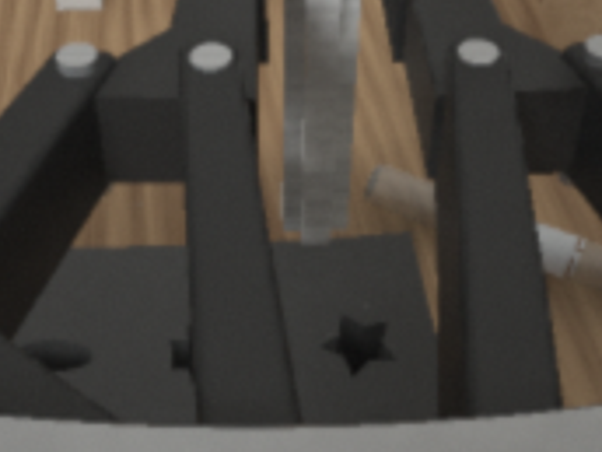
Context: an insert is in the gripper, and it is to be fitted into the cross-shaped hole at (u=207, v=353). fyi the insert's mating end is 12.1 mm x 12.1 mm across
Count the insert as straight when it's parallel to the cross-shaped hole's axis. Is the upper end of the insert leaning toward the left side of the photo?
Yes
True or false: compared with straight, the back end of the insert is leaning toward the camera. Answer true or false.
false
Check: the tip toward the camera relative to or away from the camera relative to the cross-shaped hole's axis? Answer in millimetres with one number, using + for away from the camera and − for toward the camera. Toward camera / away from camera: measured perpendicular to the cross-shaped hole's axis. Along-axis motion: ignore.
20.5
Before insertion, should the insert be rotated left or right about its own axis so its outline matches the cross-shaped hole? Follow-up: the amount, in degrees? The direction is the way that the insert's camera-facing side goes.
Right, 5 deg
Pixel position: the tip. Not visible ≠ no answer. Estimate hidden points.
(314, 222)
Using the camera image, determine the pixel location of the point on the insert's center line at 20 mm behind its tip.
(317, 145)
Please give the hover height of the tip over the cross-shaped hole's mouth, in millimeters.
16.4 mm
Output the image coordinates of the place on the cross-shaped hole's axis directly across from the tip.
(205, 304)
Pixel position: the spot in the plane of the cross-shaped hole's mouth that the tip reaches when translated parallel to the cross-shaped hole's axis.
(309, 274)
